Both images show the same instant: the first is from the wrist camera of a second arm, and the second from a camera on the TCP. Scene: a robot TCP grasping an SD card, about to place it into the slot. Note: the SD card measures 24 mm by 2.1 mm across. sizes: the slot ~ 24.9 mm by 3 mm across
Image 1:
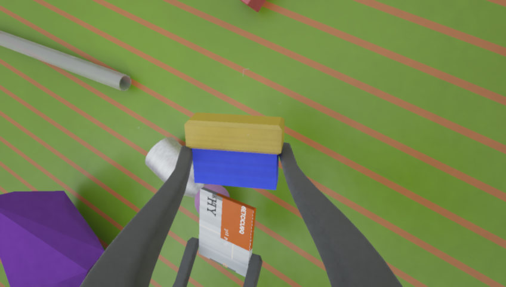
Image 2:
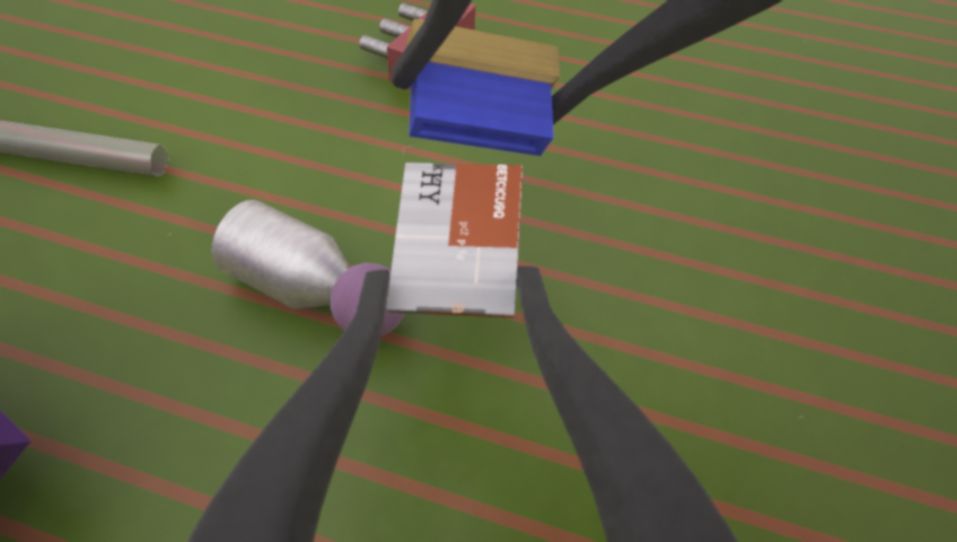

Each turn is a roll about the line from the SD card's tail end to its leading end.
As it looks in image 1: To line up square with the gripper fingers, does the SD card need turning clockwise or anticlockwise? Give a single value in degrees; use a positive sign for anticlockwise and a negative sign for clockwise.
6.3

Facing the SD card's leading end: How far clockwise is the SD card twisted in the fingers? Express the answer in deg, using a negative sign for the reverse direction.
6.3

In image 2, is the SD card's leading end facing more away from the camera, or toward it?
Away
